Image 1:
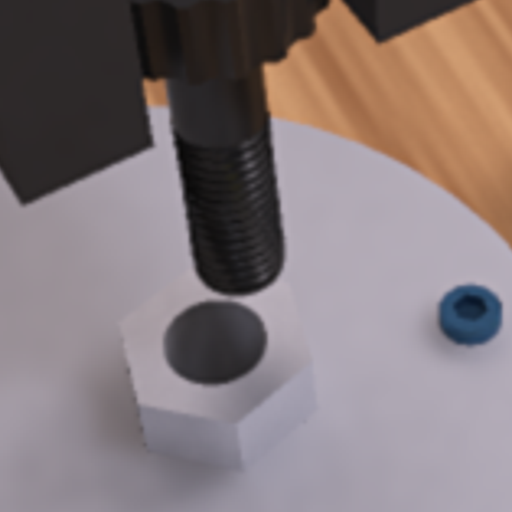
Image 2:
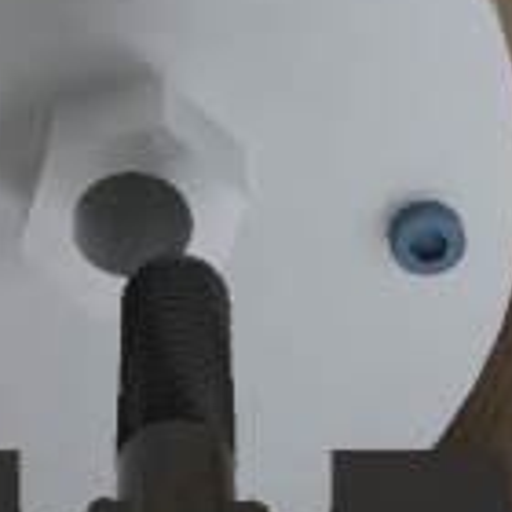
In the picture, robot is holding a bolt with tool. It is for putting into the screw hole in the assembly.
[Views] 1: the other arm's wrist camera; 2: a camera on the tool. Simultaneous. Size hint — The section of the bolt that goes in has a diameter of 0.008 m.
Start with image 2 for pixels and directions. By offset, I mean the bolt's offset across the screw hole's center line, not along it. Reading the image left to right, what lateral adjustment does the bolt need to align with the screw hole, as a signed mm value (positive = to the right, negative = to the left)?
-3.3 mm
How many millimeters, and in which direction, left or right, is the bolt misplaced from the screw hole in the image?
3.3 mm, right
